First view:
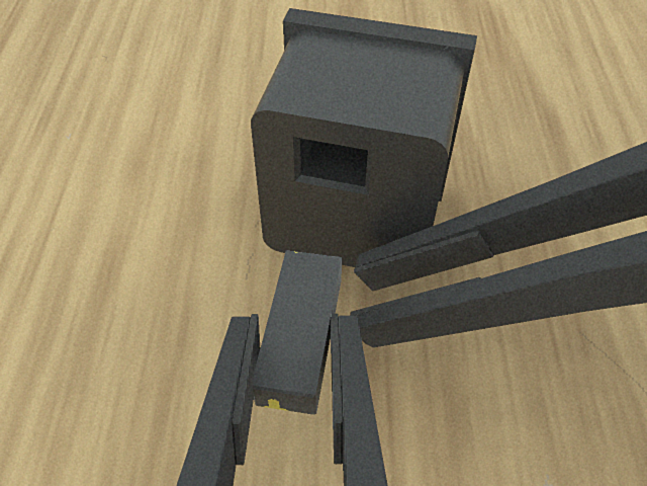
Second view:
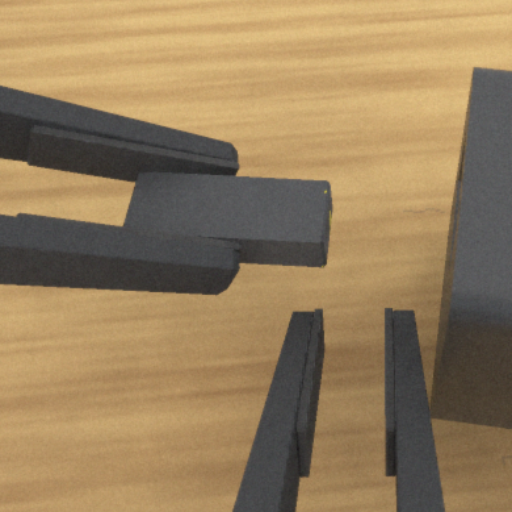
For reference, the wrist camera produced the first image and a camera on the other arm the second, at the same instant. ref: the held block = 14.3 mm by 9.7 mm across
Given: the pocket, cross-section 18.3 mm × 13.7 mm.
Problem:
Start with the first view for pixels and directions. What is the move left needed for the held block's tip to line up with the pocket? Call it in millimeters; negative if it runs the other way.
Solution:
4
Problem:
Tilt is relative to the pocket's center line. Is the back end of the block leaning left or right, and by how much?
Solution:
Right, 4°
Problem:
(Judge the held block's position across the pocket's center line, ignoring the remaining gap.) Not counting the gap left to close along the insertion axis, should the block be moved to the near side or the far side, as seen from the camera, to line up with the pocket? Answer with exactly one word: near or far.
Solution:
near
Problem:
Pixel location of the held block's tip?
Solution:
[314, 264]
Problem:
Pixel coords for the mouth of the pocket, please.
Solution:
[331, 166]
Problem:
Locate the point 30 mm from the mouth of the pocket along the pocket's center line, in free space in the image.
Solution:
[302, 252]
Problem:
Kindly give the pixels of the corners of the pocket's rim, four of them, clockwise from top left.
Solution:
[298, 141], [366, 154], [363, 190], [299, 178]
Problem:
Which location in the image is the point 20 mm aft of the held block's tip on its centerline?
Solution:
[299, 330]
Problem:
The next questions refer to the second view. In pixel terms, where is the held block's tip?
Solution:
[328, 224]
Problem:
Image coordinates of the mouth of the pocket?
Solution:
[457, 202]
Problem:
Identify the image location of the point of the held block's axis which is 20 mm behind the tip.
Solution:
[228, 219]
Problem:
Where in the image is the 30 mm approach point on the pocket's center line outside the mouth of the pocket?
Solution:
[297, 183]
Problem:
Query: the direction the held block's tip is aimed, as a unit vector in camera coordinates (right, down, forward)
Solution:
[1.00, 0.05, -0.02]
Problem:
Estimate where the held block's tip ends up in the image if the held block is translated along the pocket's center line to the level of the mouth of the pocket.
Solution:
[451, 239]
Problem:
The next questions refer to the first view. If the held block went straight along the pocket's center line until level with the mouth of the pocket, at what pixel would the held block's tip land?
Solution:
[336, 196]
